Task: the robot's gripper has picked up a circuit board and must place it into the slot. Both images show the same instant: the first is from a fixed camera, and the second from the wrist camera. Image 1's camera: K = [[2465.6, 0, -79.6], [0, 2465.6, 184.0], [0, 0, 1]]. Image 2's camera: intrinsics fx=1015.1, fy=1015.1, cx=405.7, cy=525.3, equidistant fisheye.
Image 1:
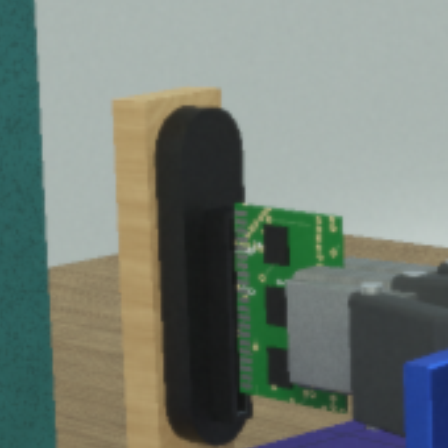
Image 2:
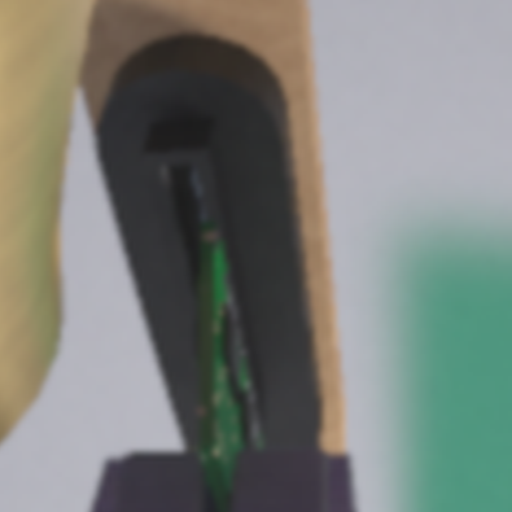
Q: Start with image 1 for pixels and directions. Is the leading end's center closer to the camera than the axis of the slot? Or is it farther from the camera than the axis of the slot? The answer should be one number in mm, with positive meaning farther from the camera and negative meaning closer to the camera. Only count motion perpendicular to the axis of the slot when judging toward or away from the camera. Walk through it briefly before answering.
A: Image 1: leading end at (239, 297), slot at (238, 316)
Image 2: leading end at (235, 350), slot at (209, 309)
Let g be the gap along the axis, d the offset away from image 1's camera, and s the offset downward in image 1
s ≈ -4.2 mm
In image 1 it looks -0.5 mm out along the axis: 0.78 g + 0.62 d = -0.5
In image 2 it looks 4.0 mm across the axis (right is positive): -1.0 d = 4.0
Solving: g = 2.5 mm, d = -4.0 mm
So: -4.0
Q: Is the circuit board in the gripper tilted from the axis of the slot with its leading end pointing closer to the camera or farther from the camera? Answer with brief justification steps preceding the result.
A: Leading end at (239, 297)
10 mm back along its center line: (270, 303)
If it were straight, that would be at (273, 302)
The difference has a component of 2.6 px closer to the camera
At about 2.75 px/mm, that's 2.6 / 2.75 = 0.9 mm
Its rear end leans asin(0.9 / 10) = 5° that way, so its leading end points farther from the camera
So: Farther
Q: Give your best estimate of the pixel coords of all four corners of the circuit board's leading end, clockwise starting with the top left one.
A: (233, 205), (238, 204), (244, 389), (239, 390)
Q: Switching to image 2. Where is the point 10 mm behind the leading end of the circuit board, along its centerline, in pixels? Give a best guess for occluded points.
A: (237, 412)
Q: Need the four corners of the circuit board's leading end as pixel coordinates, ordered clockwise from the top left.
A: (201, 222), (216, 220), (263, 451), (252, 452)
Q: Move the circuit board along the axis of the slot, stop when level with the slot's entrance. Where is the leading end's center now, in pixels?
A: (237, 335)
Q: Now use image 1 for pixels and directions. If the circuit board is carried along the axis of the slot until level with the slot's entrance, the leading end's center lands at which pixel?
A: (230, 296)
